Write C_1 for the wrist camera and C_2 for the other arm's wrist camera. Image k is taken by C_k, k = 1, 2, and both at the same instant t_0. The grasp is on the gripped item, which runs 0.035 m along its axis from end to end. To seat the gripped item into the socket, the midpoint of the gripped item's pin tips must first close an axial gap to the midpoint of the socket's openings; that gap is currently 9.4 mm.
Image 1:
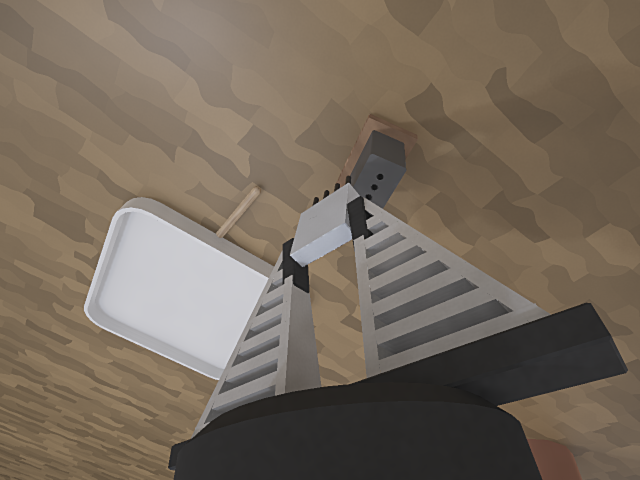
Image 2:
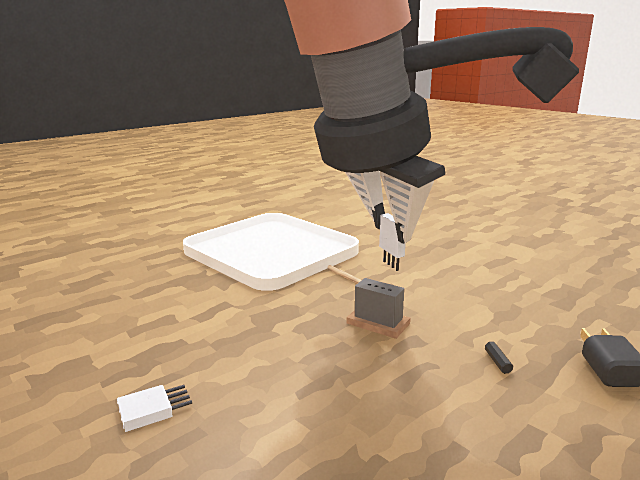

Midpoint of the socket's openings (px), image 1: (371, 192)
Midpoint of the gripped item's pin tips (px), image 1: (332, 188)
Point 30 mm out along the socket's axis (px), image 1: (368, 238)
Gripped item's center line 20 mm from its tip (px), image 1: (327, 218)
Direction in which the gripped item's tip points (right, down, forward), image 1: [0.11, -0.60, 0.79]
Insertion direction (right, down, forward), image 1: [0.15, -0.61, 0.78]
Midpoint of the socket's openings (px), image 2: (379, 287)
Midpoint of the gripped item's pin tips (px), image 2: (390, 266)
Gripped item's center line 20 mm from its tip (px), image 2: (392, 239)
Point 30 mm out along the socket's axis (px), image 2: (381, 245)
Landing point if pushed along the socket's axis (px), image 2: (390, 278)
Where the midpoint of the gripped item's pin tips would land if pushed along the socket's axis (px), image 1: (335, 176)
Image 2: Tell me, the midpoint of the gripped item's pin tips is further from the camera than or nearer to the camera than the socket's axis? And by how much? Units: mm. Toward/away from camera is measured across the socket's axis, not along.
14.3 mm further
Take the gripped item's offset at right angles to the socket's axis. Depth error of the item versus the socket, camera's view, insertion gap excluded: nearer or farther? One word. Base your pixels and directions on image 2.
farther
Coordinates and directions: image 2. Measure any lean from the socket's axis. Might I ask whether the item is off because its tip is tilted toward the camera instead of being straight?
No
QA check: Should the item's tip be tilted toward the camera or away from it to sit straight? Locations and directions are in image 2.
The tip should be tilted 2° toward the camera.
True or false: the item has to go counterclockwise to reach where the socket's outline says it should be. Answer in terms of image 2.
True.
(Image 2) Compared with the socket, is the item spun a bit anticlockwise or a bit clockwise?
clockwise
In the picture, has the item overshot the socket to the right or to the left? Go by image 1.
It has overshot to the left.
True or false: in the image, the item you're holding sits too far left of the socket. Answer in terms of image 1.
True
